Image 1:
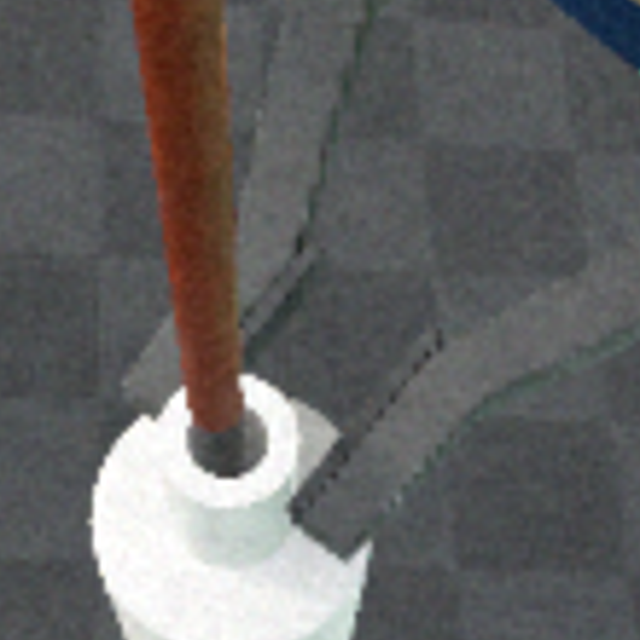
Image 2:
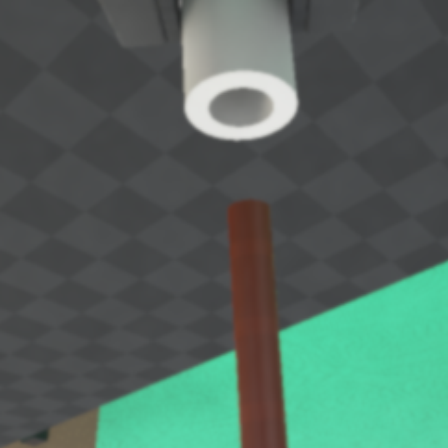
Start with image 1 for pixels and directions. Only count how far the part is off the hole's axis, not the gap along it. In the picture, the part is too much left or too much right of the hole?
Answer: Too much left
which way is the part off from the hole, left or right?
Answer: left
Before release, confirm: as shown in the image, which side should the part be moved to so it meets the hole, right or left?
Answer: Right
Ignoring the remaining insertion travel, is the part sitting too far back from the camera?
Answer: No.
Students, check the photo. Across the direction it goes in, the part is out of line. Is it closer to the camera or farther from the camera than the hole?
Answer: Closer
